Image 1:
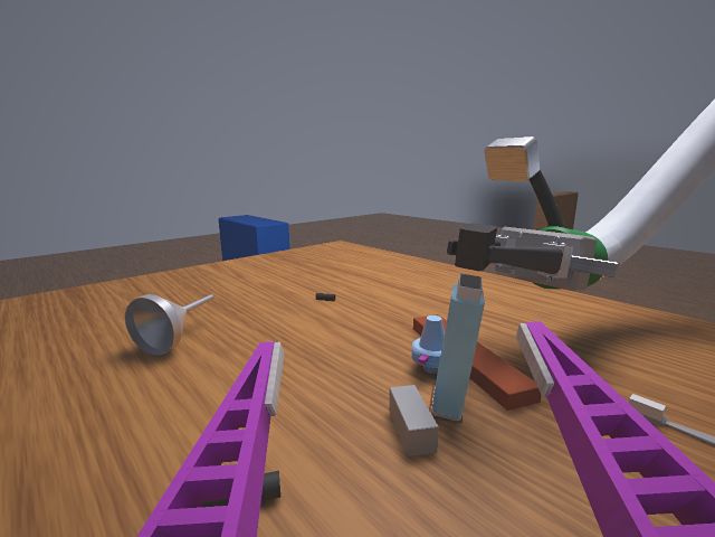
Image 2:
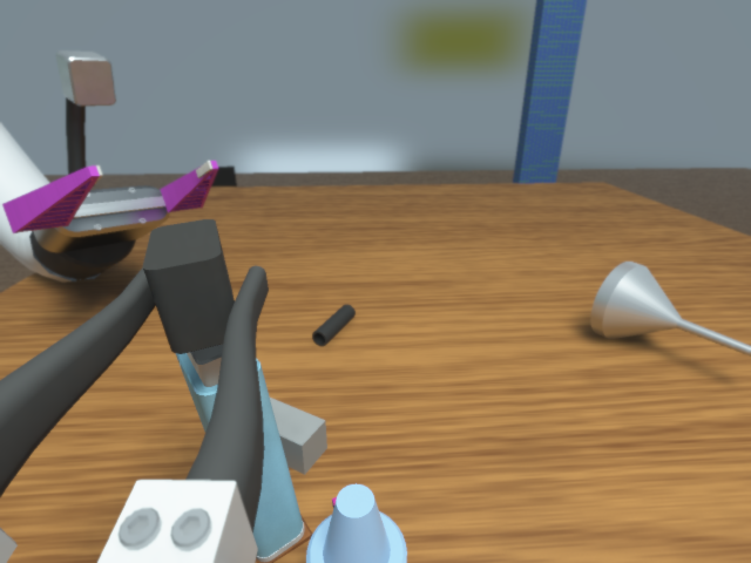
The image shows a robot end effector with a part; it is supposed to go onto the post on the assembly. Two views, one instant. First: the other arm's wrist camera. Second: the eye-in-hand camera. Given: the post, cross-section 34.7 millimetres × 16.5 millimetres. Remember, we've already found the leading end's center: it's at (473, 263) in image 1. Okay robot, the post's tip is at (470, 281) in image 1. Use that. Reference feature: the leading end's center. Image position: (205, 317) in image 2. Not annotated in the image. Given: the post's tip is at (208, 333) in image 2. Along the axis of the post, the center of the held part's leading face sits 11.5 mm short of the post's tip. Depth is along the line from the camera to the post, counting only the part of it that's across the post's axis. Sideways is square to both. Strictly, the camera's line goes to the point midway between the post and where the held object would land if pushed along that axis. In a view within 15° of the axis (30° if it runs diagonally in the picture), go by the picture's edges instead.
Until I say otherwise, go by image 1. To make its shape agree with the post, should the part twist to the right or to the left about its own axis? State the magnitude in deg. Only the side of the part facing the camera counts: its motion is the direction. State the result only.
14° right

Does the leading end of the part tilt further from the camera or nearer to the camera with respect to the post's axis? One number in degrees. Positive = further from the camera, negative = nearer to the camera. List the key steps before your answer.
If it were straight, the part would be seen about 76° from end-on
It's seen about 76° from end-on
Its rear end leans 76 - 76 = 0°
So: 0

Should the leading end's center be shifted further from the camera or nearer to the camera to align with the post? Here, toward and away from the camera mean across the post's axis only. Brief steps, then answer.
Image 1: leading end at (473, 263), post at (470, 281)
Image 2: leading end at (205, 317), post at (208, 333)
Let g be the gap along the axis, d the offset away from image 1's camera, and s the offset to the right in image 1
s ≈ 0.0 mm
In image 1 it looks 13.5 mm out along the axis: 0.96 g + 0.28 d = 13.5
In image 2 it looks 5.6 mm out along the axis: 0.86 g - 0.5 d - 0.04 s = 5.6
Solving: g = 11.5 mm, d = 8.6 mm
So: nearer

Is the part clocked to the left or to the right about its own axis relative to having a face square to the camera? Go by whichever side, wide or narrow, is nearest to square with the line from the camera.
left

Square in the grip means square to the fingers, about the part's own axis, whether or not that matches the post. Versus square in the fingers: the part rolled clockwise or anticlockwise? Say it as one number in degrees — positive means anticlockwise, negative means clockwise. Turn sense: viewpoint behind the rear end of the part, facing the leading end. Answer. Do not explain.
22

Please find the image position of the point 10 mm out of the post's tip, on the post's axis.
(472, 268)

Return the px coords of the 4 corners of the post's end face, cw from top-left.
(459, 273), (481, 276), (482, 290), (458, 286)

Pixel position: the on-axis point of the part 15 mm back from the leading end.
(476, 244)

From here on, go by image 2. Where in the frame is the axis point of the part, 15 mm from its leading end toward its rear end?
(193, 277)

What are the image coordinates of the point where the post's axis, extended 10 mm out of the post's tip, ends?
(200, 310)

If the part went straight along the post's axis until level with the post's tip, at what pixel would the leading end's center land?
(214, 345)

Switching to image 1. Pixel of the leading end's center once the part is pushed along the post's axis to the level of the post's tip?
(470, 278)

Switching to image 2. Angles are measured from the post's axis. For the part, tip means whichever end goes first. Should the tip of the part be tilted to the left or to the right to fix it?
The tip should be tilted to the right.
